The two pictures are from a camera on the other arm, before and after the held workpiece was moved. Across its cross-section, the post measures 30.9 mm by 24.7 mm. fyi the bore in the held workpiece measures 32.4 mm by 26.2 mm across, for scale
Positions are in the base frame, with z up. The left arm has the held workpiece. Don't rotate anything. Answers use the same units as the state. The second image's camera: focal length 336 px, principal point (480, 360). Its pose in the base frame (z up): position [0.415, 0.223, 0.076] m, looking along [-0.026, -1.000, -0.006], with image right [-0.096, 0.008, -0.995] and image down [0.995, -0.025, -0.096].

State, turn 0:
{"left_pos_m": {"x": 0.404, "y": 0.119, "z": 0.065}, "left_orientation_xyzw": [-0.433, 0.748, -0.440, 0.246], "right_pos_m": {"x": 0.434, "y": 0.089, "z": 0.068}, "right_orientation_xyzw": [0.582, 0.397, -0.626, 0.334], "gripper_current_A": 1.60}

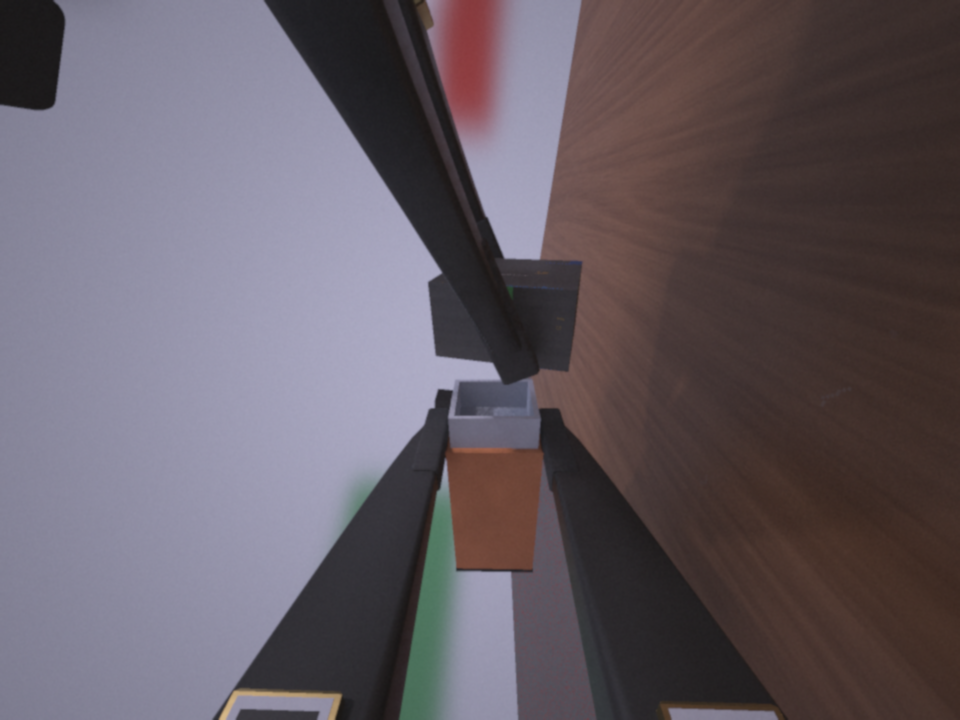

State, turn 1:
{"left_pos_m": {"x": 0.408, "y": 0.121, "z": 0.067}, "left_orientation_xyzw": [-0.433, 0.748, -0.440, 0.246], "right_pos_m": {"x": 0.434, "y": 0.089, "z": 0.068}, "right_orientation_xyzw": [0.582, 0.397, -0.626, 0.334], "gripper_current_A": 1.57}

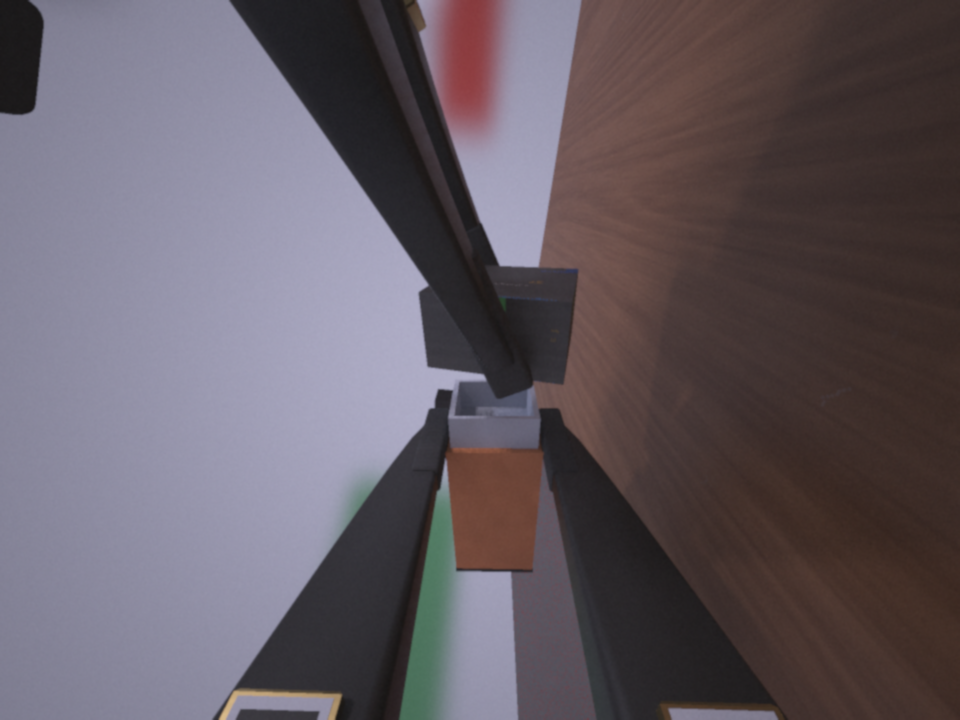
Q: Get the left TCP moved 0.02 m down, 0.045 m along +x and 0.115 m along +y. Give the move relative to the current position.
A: {"x": 0.045, "y": 0.115, "z": -0.020}
